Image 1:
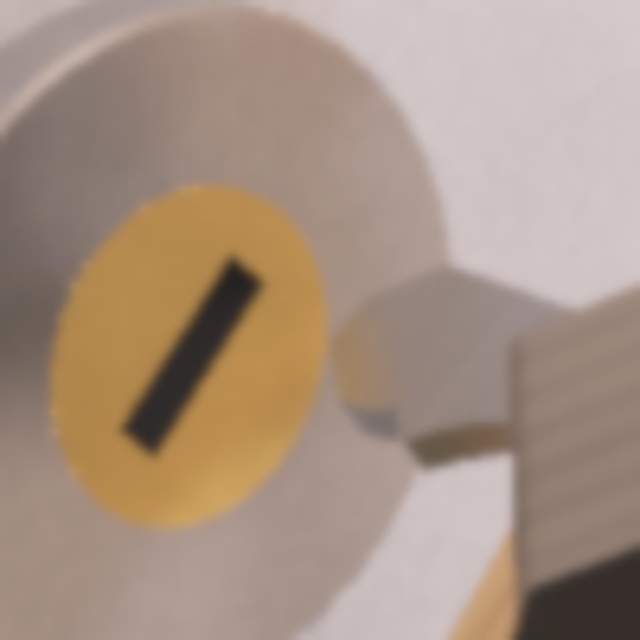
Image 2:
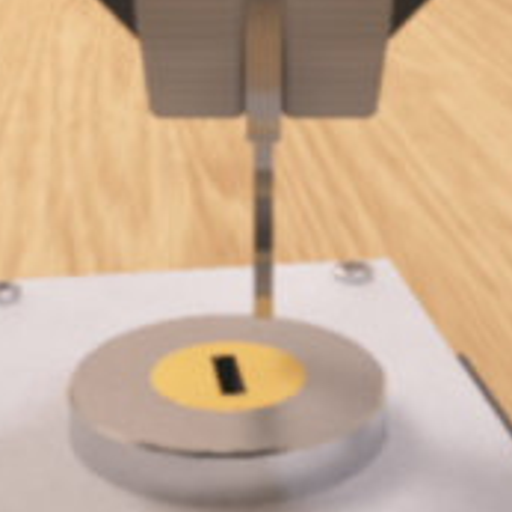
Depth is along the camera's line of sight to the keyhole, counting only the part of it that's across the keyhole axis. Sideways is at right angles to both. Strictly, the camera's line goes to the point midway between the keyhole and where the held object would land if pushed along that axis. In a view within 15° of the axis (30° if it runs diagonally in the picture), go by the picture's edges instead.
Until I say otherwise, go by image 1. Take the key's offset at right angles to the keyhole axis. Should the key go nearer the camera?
Yes

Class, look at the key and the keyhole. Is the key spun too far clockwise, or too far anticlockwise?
clockwise

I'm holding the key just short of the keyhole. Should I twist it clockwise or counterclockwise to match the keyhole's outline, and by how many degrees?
Counterclockwise, 9 degrees.

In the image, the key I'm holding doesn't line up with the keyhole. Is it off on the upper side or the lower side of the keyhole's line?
upper

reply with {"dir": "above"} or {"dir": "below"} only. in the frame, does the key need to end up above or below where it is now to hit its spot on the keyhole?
{"dir": "below"}
